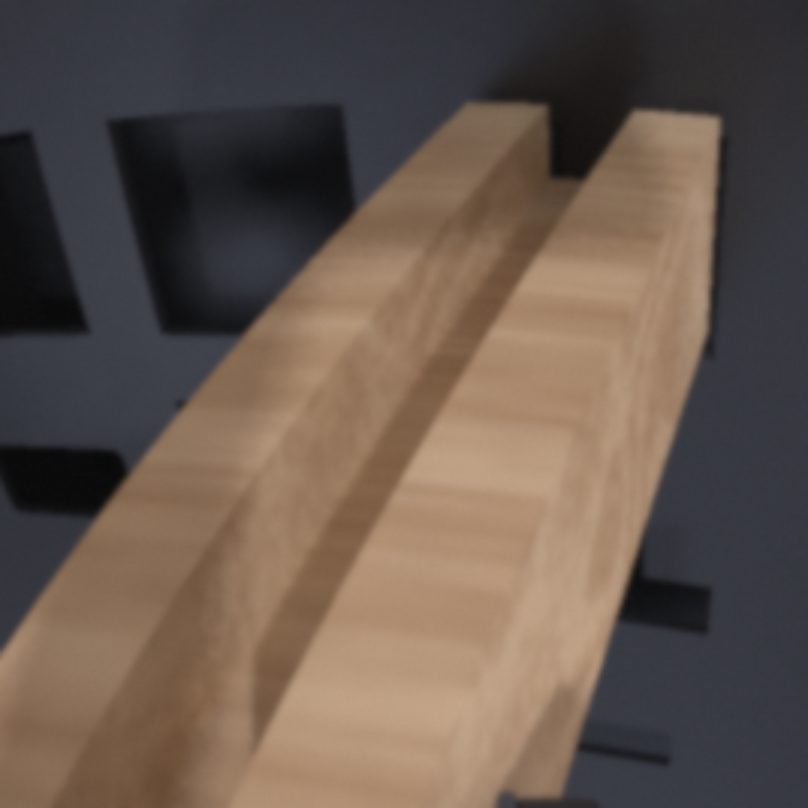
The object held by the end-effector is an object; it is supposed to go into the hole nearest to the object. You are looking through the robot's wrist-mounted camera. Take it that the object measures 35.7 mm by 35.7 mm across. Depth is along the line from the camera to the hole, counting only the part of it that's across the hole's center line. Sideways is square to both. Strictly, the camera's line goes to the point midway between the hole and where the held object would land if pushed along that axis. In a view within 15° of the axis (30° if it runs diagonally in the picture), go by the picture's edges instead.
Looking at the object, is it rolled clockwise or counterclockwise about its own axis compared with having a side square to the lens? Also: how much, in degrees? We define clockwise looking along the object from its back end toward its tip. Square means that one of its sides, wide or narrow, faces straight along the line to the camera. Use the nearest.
28 degrees counterclockwise

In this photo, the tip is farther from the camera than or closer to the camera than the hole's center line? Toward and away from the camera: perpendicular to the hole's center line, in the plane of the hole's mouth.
closer

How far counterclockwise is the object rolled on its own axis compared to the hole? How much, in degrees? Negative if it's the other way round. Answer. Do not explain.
0
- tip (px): (592, 216)
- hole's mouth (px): (593, 240)
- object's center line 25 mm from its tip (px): (547, 292)
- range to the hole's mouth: 17.5 cm
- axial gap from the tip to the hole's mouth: 2.1 mm
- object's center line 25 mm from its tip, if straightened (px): (546, 293)
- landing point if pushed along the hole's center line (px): (595, 211)
